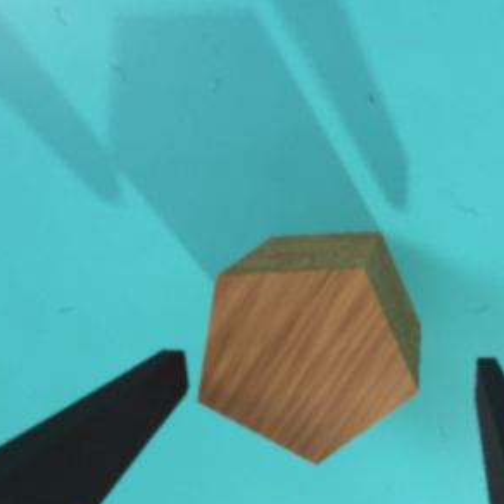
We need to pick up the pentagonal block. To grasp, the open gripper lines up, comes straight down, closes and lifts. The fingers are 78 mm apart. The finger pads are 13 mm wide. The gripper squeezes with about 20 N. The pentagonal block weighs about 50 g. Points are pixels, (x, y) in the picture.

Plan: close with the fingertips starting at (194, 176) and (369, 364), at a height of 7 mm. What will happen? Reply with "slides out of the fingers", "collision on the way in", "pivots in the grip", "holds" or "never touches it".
collision on the way in
